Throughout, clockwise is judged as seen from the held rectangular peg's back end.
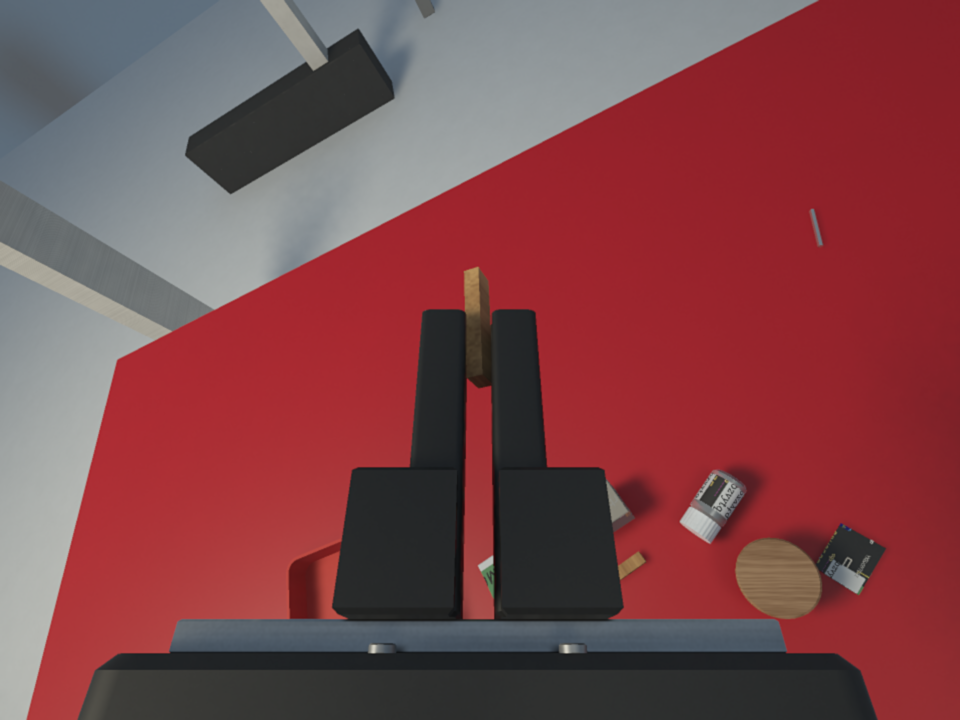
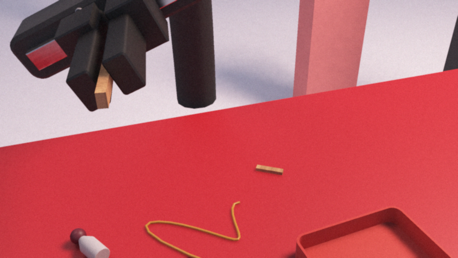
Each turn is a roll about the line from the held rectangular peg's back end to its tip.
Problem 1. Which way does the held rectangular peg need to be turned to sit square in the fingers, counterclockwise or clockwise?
clockwise

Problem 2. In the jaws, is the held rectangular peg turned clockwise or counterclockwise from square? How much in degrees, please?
counterclockwise, 24°
